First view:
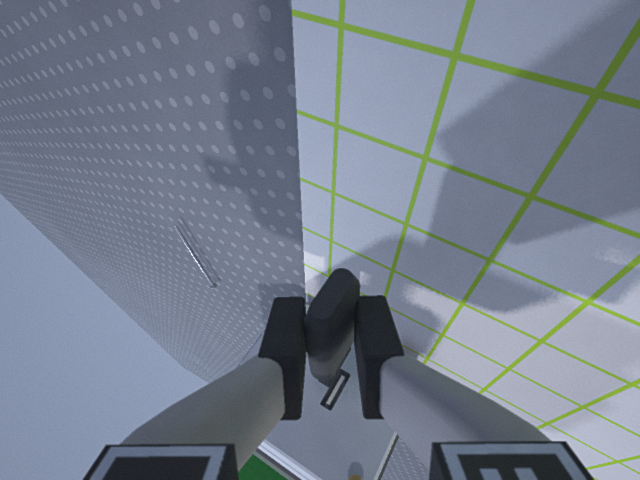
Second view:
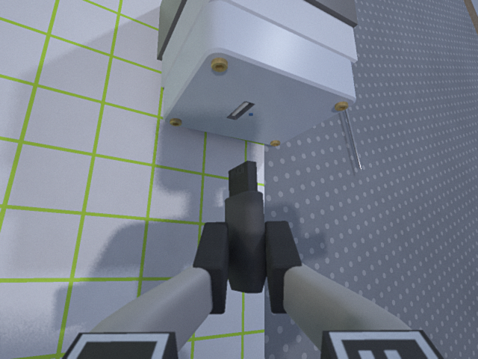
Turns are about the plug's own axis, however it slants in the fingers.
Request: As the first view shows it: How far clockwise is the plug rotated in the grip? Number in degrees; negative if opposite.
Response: 31
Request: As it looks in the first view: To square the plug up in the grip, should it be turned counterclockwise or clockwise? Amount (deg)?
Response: Counterclockwise, 31°
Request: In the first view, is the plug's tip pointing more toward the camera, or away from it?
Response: Away
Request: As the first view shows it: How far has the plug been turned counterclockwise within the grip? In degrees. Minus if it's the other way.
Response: -31
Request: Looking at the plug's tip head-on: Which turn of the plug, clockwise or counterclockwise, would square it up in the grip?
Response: Clockwise
